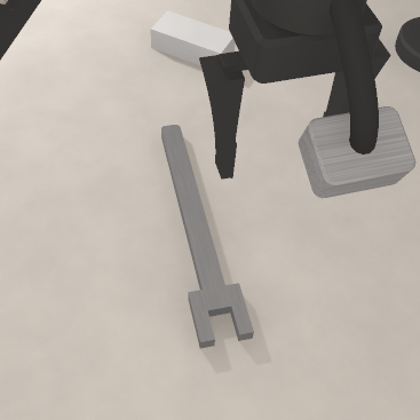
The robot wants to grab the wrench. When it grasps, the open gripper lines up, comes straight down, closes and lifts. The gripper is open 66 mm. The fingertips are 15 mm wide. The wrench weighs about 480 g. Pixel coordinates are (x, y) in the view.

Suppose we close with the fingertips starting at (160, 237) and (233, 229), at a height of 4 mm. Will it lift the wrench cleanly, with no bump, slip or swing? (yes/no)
yes
